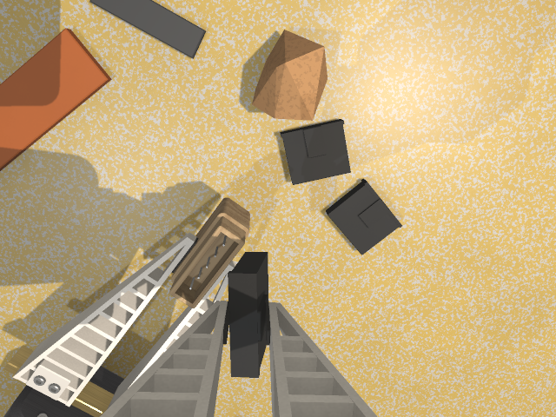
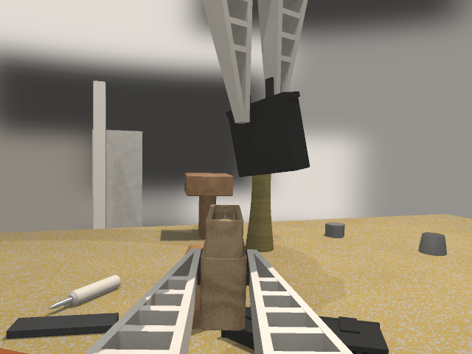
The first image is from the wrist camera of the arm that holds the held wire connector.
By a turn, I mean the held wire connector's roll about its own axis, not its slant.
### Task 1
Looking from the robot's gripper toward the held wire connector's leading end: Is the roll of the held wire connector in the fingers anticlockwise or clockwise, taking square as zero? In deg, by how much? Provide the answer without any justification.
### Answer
4° anticlockwise
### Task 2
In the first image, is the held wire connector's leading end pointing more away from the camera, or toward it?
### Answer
Away
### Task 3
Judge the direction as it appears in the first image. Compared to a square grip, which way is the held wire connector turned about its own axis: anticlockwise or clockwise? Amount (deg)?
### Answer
4° anticlockwise
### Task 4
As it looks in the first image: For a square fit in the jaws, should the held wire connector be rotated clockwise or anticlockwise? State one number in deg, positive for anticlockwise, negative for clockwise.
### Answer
-4
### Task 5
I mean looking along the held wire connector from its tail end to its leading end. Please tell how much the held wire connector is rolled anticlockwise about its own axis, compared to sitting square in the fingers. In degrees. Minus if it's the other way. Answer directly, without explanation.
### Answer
4
